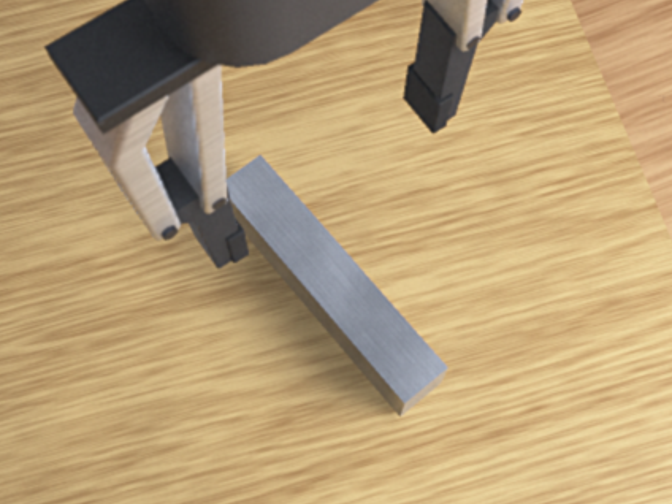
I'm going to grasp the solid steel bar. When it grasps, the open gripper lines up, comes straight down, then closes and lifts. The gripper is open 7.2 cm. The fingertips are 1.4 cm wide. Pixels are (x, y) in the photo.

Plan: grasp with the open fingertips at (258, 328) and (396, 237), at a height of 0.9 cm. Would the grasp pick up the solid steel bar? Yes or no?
Yes
